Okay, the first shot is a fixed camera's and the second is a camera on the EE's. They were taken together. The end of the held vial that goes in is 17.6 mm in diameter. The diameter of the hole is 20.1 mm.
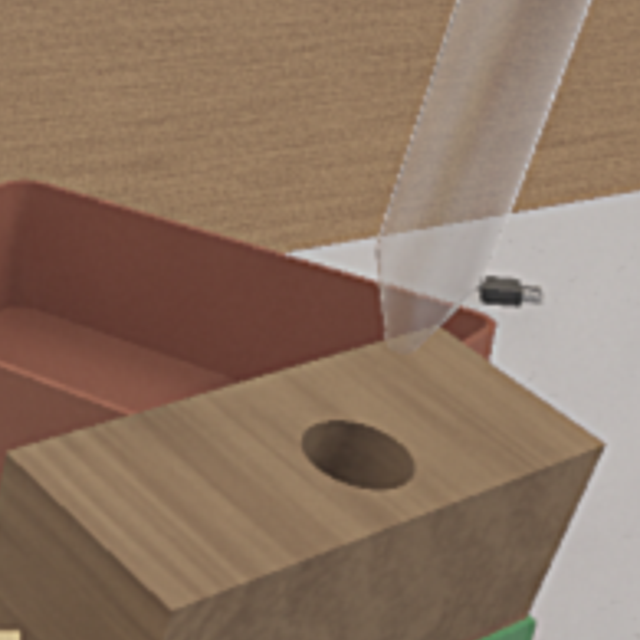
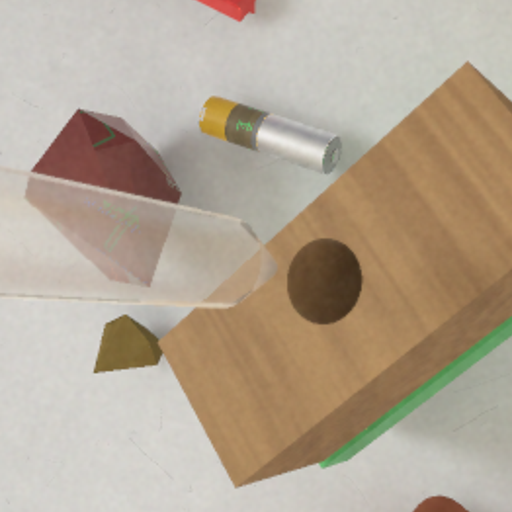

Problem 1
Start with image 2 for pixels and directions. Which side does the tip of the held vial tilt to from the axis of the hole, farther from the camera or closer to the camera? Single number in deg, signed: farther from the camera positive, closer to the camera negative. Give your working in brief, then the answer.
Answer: Tip at (268, 267)
50 mm back along its center line: (86, 243)
If it were straight, that would be at (86, 245)
The difference has a component of 0.4 px farther from the camera
At about 4.87 px/mm, that's 0.4 / 4.87 = 0.1 mm
Its rear end leans asin(0.1 / 50) = 0° that way
So: 0
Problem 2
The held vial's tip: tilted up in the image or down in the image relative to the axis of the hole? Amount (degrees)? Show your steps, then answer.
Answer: Tip at (268, 267)
50 mm back along its center line: (86, 243)
If it were straight, that would be at (86, 245)
The difference has a component of 1.3 px up in the image
At about 6.62 px/mm, that's 1.3 / 6.62 = 0.2 mm
Its rear end leans asin(0.2 / 50) = 0° that way
So: 0°
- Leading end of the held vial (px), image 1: (400, 346)
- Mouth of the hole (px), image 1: (358, 454)
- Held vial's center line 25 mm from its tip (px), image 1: (448, 210)
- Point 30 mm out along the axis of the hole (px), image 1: (410, 305)
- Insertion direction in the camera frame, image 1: [-0.16, 0.79, 0.59]
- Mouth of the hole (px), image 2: (323, 281)
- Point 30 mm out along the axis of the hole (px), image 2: (250, 273)
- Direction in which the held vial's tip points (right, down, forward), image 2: [0.44, 0.11, 0.89]
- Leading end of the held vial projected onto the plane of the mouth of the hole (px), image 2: (323, 274)
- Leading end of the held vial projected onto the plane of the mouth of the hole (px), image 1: (360, 459)
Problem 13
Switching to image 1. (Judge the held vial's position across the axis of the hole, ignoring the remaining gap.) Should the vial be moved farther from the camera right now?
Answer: Yes
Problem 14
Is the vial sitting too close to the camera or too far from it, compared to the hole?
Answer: Too close
